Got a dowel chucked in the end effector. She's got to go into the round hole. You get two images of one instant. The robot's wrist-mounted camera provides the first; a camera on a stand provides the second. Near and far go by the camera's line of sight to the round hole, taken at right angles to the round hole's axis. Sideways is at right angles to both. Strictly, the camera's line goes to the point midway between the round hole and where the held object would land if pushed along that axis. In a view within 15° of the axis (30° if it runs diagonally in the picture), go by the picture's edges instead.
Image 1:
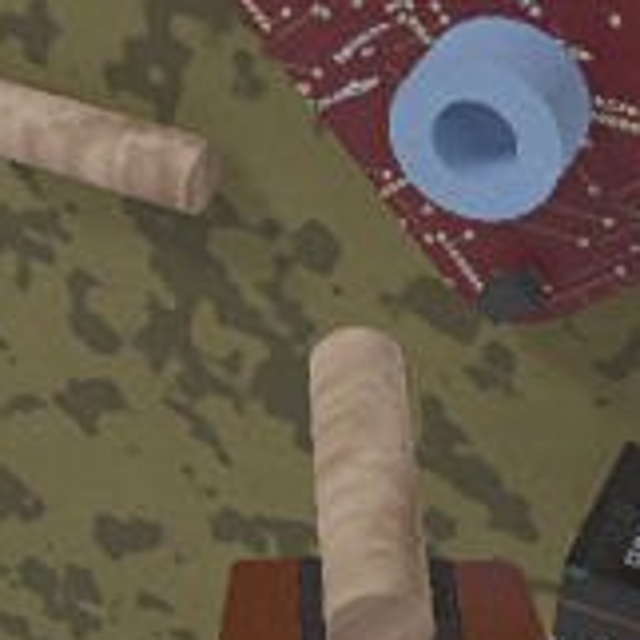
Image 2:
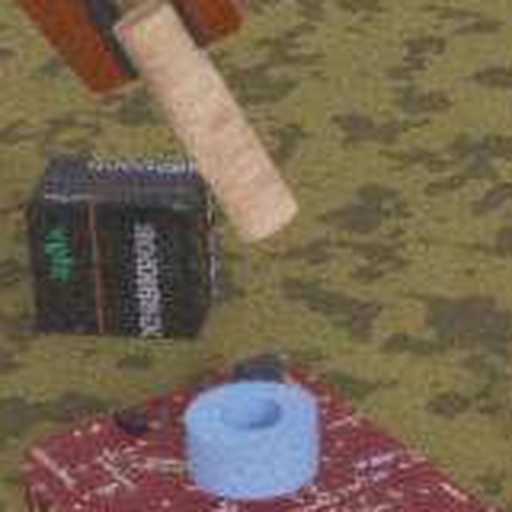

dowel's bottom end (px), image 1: [355, 364]
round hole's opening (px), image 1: [473, 141]
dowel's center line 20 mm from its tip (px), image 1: [367, 499]
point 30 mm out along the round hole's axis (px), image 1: [357, 301]
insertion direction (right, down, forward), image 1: [0.47, -0.63, 0.61]
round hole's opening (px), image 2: [251, 414]
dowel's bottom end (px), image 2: [269, 221]
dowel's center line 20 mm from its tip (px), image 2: [200, 109]
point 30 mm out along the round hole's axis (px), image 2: [241, 231]
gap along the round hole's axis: 0.0258 m
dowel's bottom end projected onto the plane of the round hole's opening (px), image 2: [276, 375]
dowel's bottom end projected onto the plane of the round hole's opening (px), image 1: [451, 227]
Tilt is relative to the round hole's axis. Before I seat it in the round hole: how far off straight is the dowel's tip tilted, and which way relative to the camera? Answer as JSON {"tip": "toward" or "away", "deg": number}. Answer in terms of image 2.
{"tip": "toward", "deg": 4.6}
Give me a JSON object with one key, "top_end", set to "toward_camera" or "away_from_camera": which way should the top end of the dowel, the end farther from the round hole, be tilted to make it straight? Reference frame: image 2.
{"top_end": "toward_camera"}
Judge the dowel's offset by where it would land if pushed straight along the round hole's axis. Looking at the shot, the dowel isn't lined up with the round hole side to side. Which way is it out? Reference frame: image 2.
Right
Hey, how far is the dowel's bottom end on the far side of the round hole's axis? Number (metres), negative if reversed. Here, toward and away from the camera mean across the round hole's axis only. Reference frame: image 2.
0.0111
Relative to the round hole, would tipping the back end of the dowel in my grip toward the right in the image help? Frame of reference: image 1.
No
